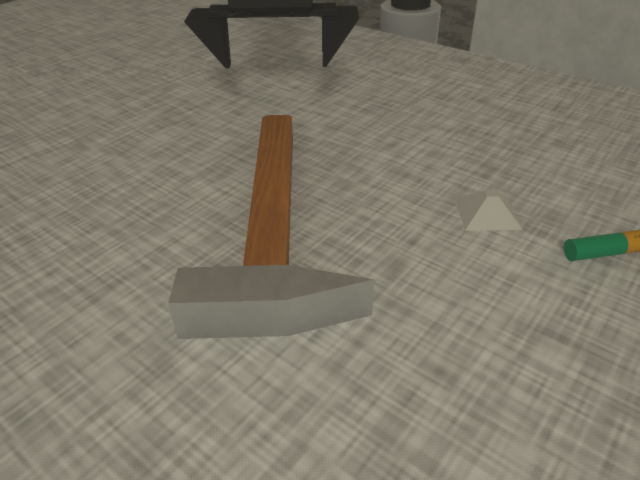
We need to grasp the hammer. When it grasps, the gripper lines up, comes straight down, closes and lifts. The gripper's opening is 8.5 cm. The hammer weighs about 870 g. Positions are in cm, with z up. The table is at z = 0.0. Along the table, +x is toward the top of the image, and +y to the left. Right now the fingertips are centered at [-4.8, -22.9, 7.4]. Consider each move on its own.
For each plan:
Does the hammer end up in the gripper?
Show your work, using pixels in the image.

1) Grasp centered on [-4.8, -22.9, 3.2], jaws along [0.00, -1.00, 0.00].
Open fingertips: [235, 108] and [323, 107]
Their height above the table: 3.2 cm
Way in: clear.
Between the pads: nothing. They close 0.8 cm short of it.
Answer: No.

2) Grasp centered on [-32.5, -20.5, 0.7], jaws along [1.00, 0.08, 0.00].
Open fingertips: [219, 298] and [209, 408]
Their height above the table: 0.7 cm
Way in: a finger hits the hammer at [223, 270].
Answer: No.
